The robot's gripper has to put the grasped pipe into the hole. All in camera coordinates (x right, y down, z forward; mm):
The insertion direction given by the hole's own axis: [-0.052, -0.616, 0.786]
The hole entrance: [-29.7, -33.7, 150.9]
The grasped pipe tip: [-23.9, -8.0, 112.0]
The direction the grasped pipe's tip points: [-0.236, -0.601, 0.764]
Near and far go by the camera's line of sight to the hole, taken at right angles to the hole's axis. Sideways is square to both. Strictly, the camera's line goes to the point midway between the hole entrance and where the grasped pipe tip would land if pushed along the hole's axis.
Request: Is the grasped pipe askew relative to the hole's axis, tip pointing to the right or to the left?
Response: Left
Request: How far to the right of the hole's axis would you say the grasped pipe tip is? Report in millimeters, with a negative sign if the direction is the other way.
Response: 2
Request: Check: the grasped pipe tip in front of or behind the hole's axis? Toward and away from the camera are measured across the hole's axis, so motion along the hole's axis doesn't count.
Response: In front
